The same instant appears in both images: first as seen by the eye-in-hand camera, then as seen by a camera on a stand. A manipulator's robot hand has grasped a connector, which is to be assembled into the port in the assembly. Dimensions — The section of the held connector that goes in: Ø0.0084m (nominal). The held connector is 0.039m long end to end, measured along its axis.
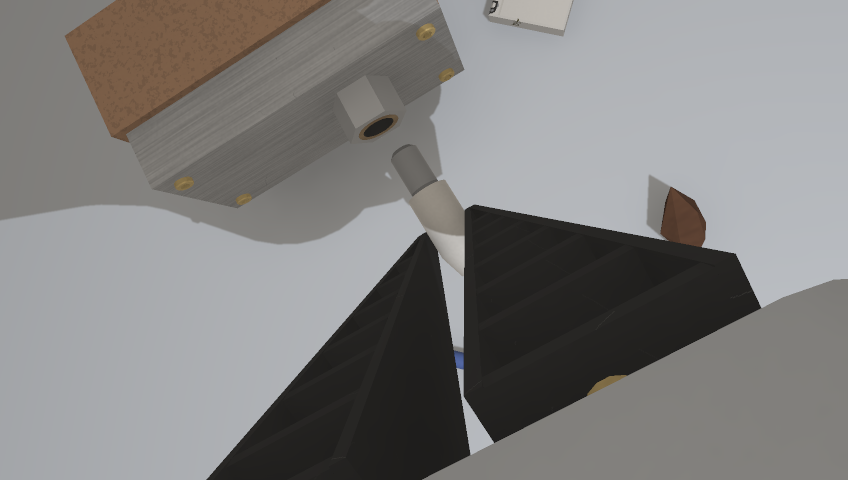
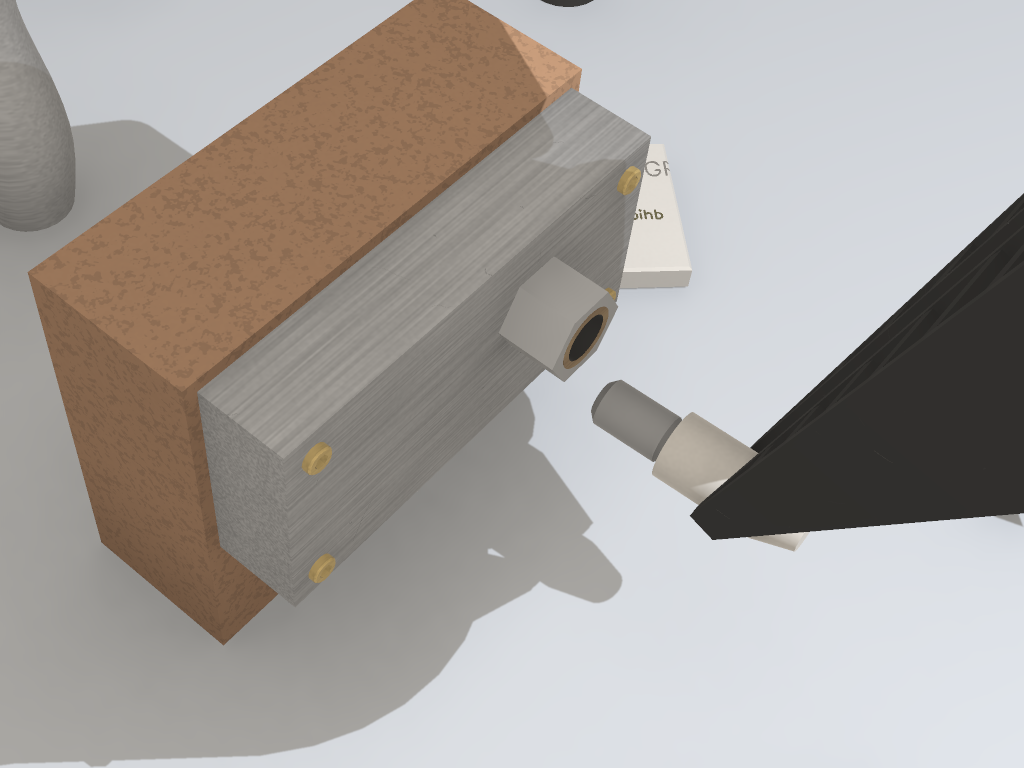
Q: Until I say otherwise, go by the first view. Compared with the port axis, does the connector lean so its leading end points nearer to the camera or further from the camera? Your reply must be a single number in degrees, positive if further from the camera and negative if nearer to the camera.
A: -1

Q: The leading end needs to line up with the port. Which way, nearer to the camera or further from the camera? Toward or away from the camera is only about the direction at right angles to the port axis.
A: nearer
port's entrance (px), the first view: (378, 127)
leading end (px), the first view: (401, 150)
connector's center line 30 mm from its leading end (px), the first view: (457, 240)
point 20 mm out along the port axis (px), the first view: (414, 193)
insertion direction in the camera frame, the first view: [-0.47, -0.87, 0.15]
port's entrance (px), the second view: (585, 337)
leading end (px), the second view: (601, 397)
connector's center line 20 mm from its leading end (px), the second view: (704, 464)
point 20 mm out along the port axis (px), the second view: (689, 408)
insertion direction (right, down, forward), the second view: [-0.77, -0.54, 0.33]
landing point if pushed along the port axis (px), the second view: (580, 383)
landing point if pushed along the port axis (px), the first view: (394, 137)
